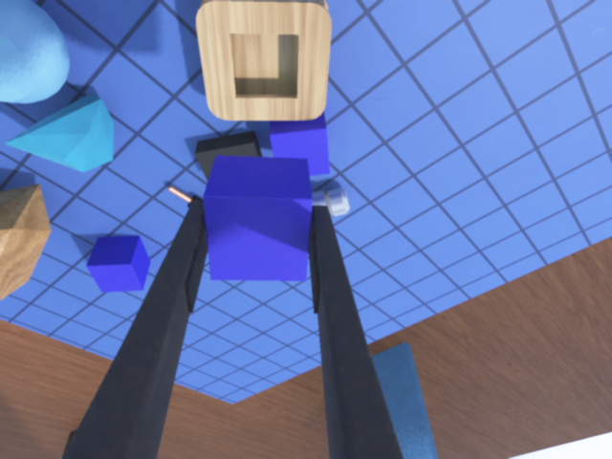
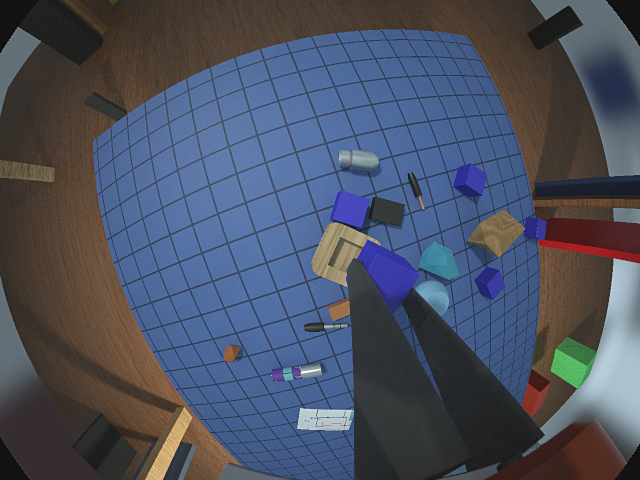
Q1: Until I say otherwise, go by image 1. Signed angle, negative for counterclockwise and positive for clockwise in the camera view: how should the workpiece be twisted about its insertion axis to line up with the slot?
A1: -2°

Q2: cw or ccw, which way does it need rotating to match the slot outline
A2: ccw

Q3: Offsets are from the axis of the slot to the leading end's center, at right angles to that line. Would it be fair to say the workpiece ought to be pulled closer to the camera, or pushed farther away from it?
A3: pulled

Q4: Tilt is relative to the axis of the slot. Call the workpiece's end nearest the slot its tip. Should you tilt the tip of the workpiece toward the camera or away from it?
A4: toward
